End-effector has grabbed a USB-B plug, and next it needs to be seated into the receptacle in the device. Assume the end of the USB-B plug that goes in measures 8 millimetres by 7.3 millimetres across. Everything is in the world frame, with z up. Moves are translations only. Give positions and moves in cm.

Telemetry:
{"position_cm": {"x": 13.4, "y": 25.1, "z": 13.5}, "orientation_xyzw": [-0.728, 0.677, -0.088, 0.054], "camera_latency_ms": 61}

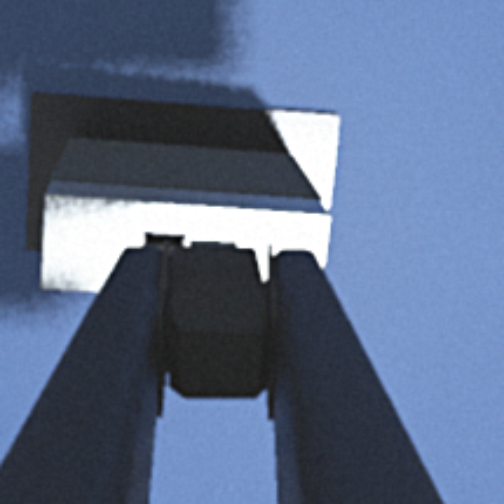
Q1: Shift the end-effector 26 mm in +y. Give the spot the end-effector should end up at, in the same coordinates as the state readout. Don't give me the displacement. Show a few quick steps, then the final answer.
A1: Now at {"x": 13.4, "y": 25.1, "z": 13.5}
Move by {"x": 0.0, "y": 2.6, "z": 0.0}
x: 13.4 + 0.0 = 13.4
y: 25.1 + 2.6 = 27.7
z: 13.5 + 0.0 = 13.5
Final answer: {"x": 13.4, "y": 27.7, "z": 13.5}
